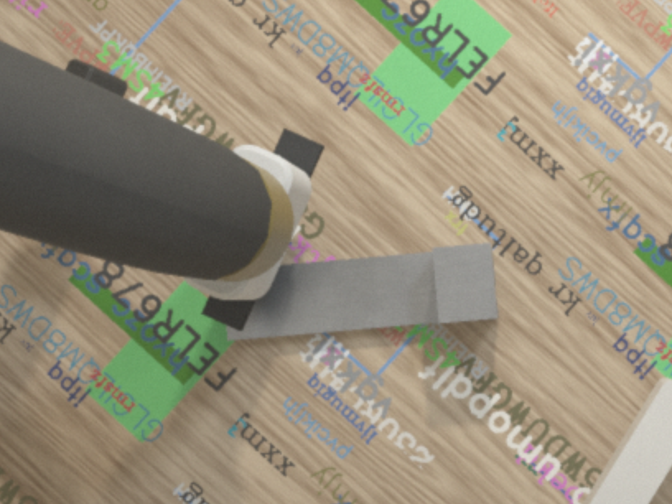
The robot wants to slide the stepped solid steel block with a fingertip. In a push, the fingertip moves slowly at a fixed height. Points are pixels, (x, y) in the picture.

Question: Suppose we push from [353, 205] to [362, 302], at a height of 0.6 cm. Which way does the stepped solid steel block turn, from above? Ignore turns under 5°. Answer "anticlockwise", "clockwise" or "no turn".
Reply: anticlockwise
